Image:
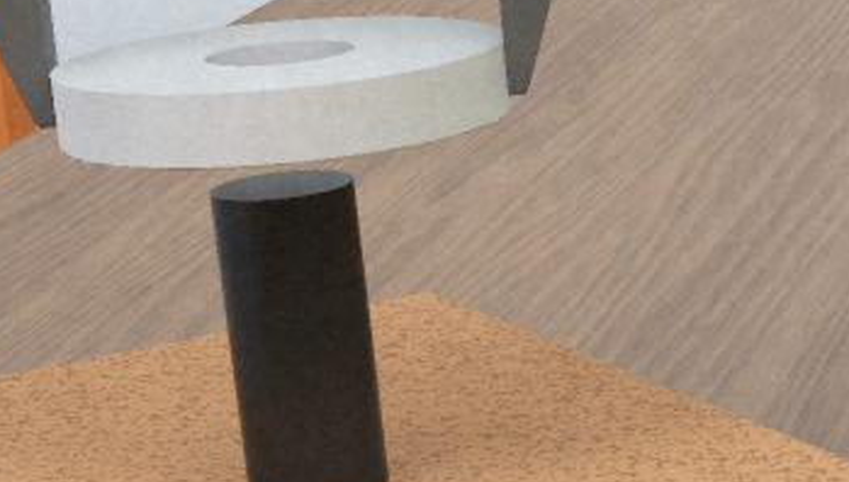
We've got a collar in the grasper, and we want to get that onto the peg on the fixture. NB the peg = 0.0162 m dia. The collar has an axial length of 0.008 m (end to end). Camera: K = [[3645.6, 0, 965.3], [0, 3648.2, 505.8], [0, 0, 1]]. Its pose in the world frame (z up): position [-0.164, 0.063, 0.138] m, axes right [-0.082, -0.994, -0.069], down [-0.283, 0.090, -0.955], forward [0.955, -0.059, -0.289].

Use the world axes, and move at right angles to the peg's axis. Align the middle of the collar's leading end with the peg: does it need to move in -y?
No
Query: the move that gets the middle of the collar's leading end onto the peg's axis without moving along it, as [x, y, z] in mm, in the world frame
[-0.1, 1.5, 0.0]
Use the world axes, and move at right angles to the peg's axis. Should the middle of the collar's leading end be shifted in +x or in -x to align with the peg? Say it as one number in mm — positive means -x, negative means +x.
0.1
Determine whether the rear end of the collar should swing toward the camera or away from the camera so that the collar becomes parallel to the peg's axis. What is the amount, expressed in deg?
0°
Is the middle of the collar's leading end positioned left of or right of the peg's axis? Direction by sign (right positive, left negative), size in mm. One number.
1.5
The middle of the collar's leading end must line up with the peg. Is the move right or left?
Left
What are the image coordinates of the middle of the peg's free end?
[281, 184]
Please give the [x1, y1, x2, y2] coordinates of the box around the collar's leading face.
[60, 84, 511, 170]
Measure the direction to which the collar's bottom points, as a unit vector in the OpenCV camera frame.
[0.06, 0.96, 0.28]
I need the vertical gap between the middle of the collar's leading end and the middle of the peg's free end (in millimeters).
6.7 mm
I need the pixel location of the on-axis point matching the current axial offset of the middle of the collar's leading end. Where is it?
[274, 126]
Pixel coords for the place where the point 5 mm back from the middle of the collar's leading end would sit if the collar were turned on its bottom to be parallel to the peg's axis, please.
[282, 81]
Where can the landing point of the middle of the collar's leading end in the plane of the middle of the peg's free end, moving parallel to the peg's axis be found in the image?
[295, 183]
